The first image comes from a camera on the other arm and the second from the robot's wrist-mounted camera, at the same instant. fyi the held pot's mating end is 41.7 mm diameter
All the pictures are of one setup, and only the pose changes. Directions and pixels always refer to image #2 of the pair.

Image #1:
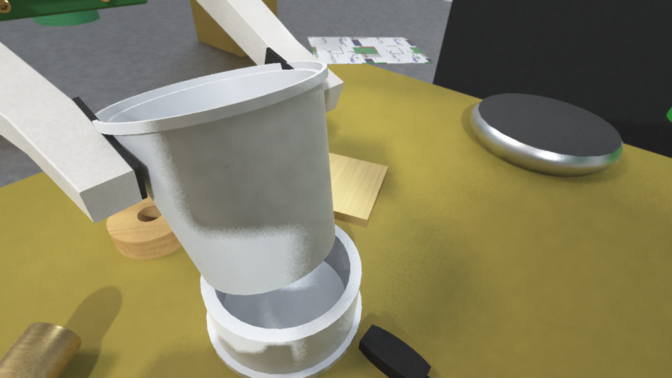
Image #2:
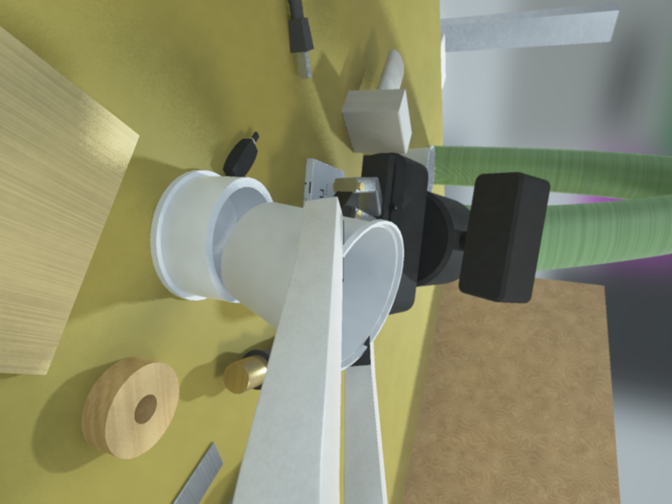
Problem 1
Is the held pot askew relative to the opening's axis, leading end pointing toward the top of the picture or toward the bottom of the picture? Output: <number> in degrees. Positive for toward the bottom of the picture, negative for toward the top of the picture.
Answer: -13

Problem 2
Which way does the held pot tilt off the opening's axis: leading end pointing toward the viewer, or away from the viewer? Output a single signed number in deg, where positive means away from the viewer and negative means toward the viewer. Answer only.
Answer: 10

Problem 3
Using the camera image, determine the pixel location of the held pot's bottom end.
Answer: (262, 252)

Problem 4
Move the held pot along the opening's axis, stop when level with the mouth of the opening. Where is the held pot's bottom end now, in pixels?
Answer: (244, 250)

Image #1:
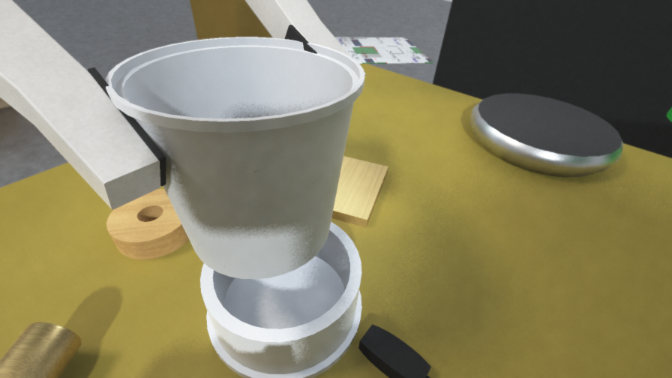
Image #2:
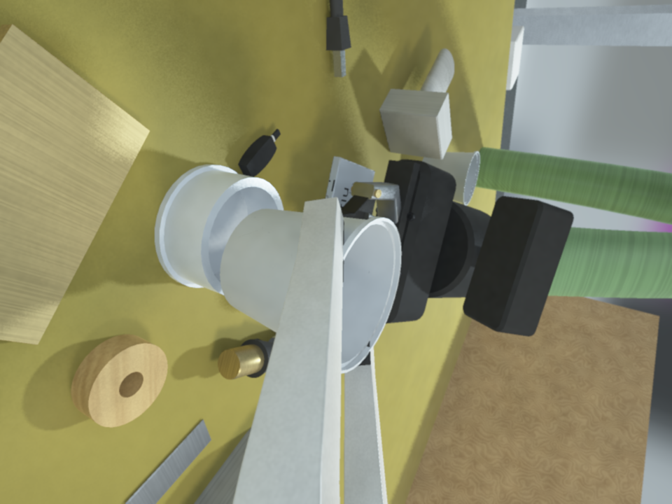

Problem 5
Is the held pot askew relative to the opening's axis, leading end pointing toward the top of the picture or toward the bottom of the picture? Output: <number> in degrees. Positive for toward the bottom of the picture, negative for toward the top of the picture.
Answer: 0

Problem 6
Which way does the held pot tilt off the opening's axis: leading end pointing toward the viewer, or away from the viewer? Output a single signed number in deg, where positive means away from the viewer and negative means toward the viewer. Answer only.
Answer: 2

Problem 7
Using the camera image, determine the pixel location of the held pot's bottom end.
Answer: (259, 260)

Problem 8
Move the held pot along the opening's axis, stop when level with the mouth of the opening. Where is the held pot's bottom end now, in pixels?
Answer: (236, 252)

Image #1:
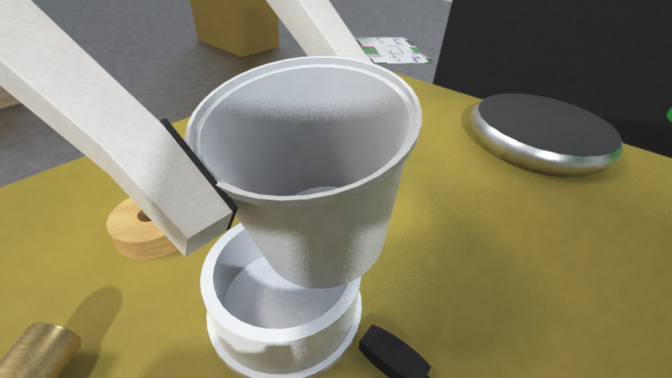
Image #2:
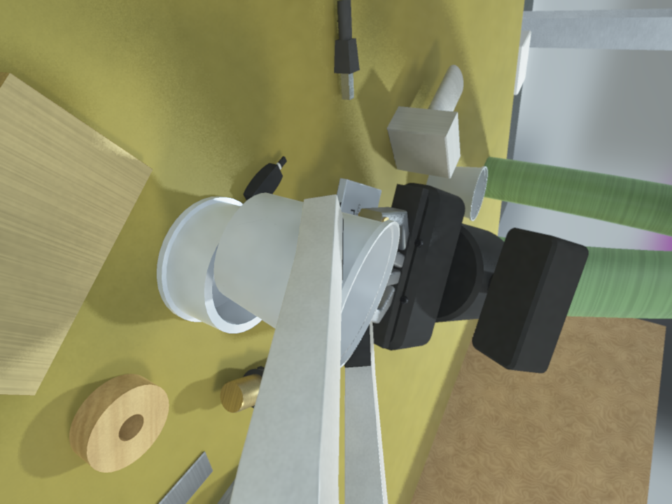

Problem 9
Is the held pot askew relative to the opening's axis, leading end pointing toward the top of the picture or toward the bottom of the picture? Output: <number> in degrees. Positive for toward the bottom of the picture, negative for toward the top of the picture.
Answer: -5

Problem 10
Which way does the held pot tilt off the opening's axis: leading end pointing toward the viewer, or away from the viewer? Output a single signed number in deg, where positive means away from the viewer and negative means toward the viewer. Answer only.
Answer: -10

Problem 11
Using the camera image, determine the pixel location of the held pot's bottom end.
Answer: (251, 245)

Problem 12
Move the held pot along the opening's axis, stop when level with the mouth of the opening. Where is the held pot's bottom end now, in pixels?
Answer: (241, 242)

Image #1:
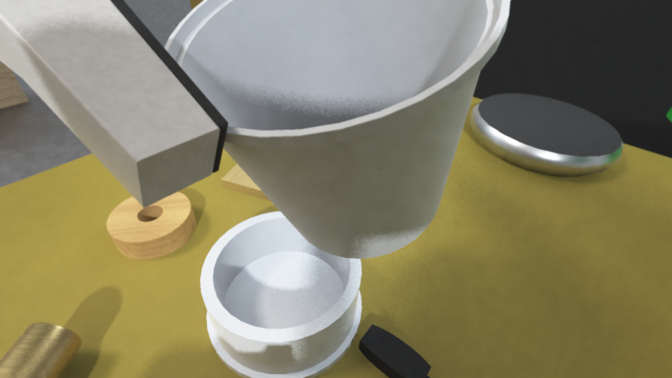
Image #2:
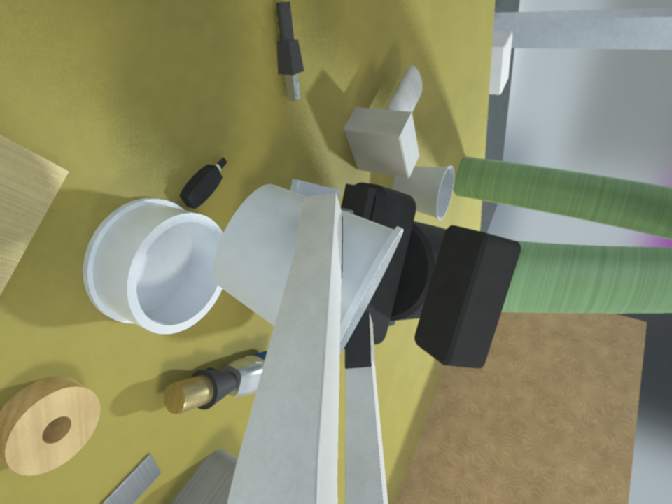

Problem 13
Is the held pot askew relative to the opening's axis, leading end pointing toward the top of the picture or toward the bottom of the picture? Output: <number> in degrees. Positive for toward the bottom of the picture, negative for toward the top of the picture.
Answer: -10

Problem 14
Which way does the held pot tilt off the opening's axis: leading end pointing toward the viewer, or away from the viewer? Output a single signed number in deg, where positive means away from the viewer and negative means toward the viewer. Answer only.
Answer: -18

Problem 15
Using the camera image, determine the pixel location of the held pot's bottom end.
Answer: (249, 236)

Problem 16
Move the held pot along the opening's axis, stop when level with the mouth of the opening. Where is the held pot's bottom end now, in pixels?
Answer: (189, 219)
